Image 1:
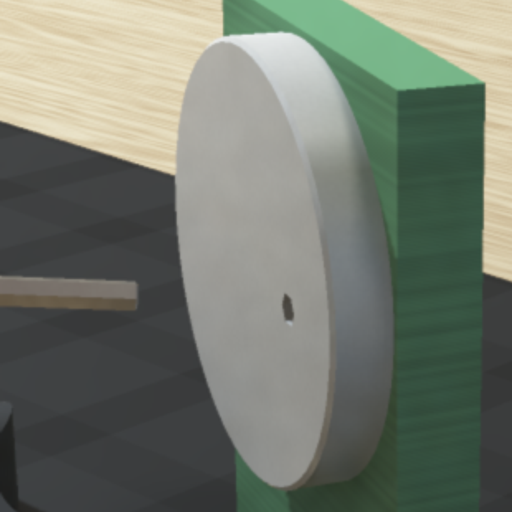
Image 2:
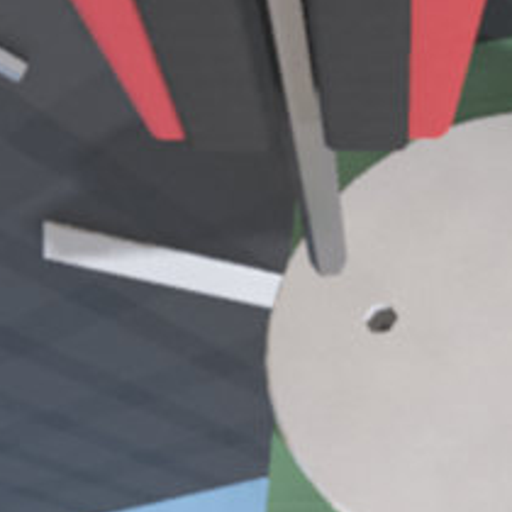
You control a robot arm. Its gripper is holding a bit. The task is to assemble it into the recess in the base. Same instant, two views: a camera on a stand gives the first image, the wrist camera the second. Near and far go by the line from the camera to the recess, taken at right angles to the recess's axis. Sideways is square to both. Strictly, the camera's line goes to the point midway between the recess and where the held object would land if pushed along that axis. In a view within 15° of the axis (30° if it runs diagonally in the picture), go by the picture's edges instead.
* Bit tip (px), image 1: (137, 296)
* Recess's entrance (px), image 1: (288, 309)
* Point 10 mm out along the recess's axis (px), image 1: (224, 318)
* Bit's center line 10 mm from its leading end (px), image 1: (65, 293)
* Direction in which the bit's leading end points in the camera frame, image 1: [0.93, 0.02, 0.36]
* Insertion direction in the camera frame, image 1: [0.85, -0.15, 0.51]
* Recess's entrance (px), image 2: (381, 318)
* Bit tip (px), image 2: (328, 262)
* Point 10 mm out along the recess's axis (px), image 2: (363, 281)
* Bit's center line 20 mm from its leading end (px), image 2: (312, 162)
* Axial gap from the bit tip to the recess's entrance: 23.0 mm
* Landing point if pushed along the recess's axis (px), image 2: (375, 352)
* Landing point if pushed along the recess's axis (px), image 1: (288, 277)
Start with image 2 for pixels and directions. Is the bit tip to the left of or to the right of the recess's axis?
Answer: Left
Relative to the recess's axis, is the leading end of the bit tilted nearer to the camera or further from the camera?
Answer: Further
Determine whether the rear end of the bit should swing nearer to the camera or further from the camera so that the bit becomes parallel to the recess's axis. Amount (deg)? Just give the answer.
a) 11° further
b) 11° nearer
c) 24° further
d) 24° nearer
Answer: a
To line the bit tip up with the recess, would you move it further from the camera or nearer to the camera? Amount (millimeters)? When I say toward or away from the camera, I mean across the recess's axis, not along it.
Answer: 4.7 mm further
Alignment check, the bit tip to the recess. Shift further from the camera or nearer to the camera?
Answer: Further
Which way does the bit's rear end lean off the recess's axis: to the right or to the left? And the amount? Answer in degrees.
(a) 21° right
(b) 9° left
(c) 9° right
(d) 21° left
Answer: c
